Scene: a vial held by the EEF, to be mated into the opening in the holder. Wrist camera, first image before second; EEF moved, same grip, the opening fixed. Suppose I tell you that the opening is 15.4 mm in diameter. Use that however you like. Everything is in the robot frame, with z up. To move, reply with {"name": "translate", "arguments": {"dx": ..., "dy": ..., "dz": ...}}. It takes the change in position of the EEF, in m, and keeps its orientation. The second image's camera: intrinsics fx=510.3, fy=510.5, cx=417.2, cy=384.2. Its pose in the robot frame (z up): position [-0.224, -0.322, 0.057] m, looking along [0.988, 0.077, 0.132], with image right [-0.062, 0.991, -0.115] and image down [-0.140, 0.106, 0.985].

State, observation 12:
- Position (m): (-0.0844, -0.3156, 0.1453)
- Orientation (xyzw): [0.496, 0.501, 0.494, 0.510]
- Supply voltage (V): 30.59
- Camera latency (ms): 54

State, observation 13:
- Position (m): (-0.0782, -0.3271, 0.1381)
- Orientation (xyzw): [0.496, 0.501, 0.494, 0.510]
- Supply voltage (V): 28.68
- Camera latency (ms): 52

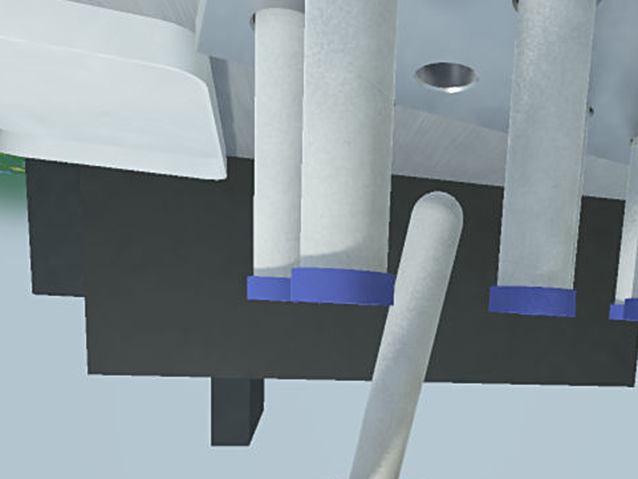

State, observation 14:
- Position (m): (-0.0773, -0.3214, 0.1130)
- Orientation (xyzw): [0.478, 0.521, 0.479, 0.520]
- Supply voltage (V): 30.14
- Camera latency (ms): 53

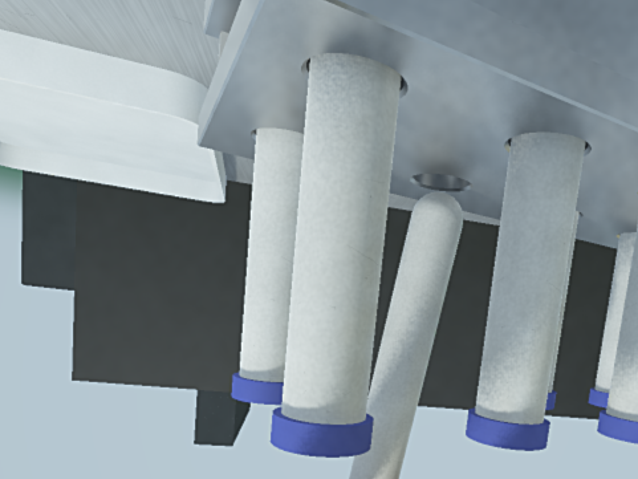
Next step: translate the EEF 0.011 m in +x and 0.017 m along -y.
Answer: {"name": "translate", "arguments": {"dx": 0.0110, "dy": -0.0170, "dz": 0.0000}}
